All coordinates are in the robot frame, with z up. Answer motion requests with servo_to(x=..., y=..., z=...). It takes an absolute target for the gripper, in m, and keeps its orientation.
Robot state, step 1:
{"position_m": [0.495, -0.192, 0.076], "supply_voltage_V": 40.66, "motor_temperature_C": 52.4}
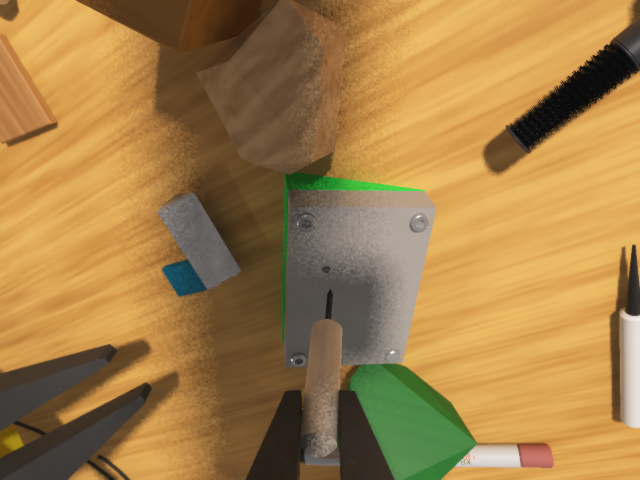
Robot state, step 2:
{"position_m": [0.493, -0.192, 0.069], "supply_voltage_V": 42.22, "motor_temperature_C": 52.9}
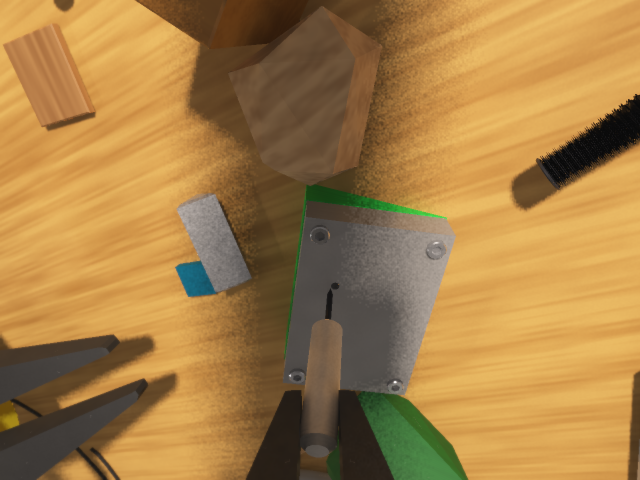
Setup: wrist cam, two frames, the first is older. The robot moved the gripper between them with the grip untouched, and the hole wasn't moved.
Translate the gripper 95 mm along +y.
servo_to(x=0.493, y=-0.097, z=0.069)
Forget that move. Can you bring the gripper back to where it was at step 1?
servo_to(x=0.495, y=-0.192, z=0.076)
